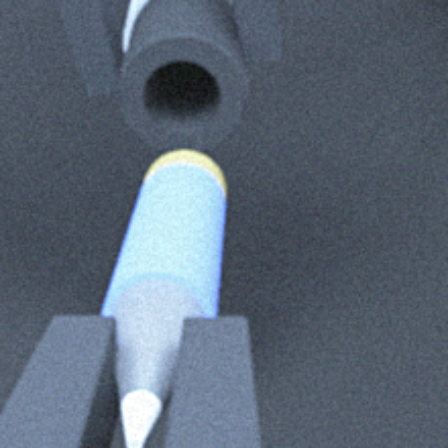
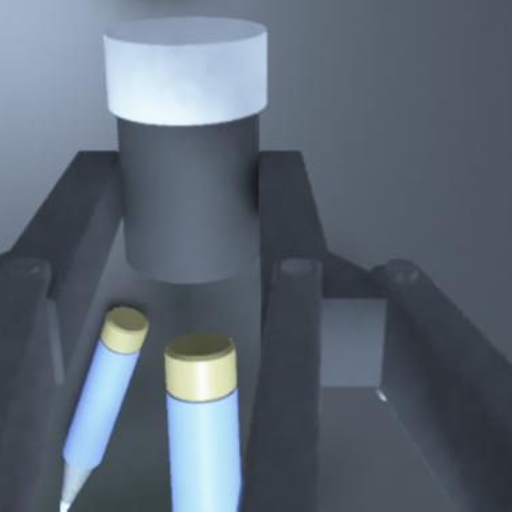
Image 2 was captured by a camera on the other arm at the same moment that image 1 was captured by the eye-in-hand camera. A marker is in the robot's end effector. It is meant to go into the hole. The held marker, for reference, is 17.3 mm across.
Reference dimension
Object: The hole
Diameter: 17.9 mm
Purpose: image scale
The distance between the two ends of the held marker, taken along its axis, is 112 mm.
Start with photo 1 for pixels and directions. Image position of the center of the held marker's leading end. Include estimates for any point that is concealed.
(185, 189)
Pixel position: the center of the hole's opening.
(181, 97)
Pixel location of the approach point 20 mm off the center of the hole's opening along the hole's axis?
(177, 134)
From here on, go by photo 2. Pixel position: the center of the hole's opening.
(192, 252)
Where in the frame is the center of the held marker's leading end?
(199, 343)
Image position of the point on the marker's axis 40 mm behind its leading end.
(206, 496)
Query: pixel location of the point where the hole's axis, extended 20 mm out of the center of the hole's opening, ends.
(195, 330)
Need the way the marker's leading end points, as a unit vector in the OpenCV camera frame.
[-0.04, -0.99, -0.13]
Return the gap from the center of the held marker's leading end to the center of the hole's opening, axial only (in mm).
29.2 mm
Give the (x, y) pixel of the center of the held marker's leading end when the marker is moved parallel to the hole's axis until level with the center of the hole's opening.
(196, 235)
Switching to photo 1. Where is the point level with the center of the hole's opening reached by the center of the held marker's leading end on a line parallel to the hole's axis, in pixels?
(190, 131)
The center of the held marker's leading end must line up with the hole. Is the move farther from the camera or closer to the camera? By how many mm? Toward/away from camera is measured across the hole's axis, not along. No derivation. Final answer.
closer, 8.2 mm
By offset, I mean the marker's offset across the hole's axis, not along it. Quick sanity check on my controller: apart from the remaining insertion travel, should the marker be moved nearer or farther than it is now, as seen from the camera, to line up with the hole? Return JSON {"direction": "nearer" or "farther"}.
{"direction": "nearer"}
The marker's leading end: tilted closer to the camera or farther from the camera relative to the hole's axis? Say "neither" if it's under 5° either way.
farther
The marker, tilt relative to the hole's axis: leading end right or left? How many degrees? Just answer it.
right, 2°
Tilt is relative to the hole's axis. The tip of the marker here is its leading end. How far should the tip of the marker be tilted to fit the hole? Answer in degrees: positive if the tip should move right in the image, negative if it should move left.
-2°
